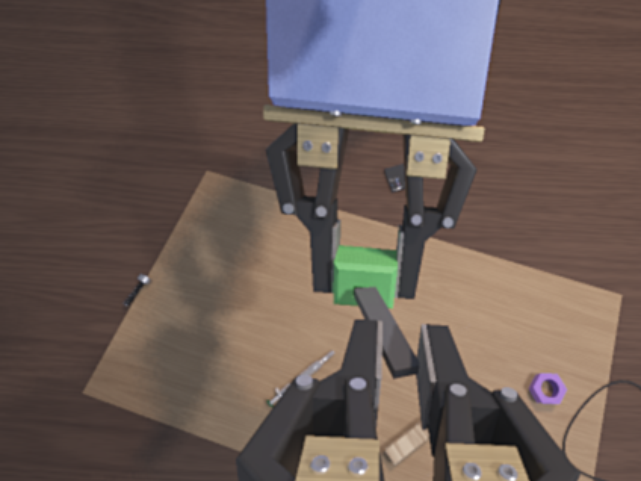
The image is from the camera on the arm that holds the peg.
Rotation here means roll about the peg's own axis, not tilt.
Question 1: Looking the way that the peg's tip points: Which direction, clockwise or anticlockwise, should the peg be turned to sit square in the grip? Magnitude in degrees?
1 degree anticlockwise
